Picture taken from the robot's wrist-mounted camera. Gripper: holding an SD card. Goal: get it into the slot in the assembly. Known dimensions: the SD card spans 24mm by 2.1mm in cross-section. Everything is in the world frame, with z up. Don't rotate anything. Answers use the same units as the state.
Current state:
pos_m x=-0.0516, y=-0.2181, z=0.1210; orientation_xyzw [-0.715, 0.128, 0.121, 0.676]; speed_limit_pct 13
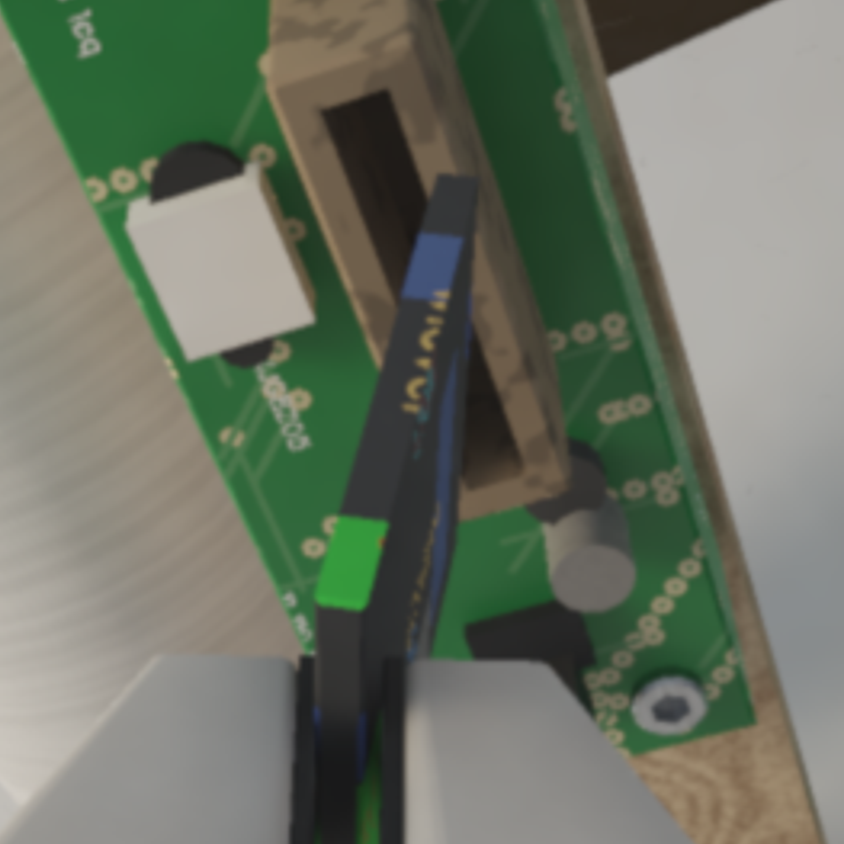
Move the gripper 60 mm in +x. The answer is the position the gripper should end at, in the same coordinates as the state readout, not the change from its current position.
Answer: x=0.0084, y=-0.2181, z=0.1210
